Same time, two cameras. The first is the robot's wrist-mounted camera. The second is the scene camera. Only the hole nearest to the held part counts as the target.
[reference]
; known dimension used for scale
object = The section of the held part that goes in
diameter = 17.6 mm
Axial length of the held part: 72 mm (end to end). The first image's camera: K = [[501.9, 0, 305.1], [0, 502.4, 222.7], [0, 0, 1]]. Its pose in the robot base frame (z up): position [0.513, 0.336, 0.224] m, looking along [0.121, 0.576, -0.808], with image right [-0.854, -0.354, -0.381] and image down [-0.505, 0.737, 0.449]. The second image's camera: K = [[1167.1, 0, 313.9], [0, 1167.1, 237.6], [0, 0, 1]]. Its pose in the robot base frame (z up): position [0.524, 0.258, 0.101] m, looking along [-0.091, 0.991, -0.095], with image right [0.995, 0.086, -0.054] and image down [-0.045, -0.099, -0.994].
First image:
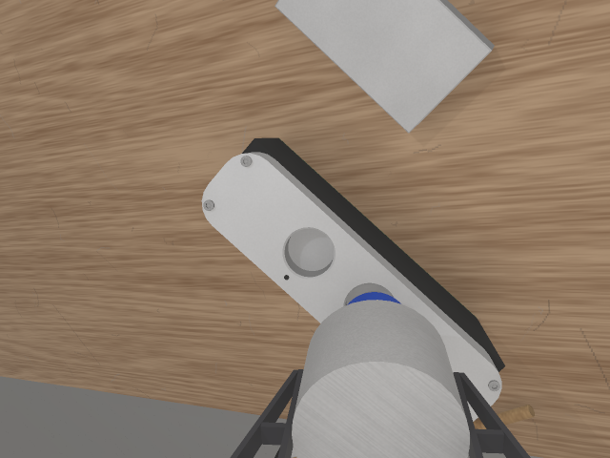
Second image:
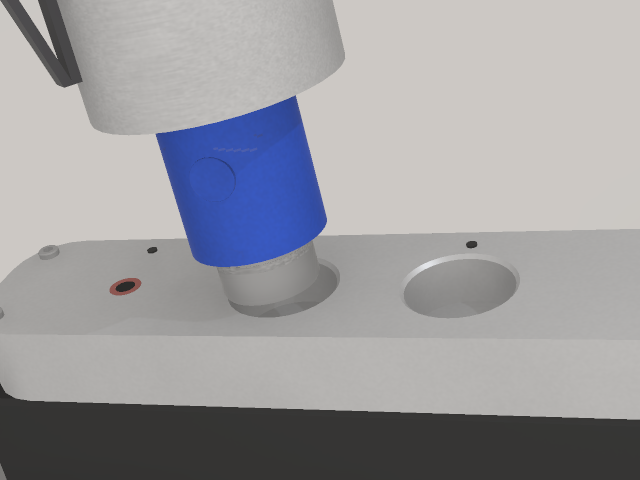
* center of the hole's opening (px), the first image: [369, 308]
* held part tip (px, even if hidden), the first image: [374, 311]
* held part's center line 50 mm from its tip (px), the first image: [377, 387]
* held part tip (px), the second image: [272, 282]
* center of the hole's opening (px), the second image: [283, 285]
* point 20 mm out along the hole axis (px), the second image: [261, 186]
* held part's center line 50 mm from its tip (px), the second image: [197, 11]
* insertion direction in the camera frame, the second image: [0.18, 0.86, 0.47]
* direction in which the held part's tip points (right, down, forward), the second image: [0.23, 0.90, 0.38]
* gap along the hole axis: 1.0 mm
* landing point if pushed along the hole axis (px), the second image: [273, 287]
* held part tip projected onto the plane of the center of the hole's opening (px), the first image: [374, 310]
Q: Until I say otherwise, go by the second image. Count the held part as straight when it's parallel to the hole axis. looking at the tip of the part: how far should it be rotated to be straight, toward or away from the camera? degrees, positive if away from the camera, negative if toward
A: +6°
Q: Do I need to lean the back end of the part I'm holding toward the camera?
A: Yes.
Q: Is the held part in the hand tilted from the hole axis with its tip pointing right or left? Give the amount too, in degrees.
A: right, 2°
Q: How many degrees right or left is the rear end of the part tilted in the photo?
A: 2° left.
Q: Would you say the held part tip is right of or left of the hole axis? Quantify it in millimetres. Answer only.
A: left, 1.8 mm
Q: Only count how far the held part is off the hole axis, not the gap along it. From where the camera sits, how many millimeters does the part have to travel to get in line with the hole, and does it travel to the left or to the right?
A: 1.8 mm, to the right
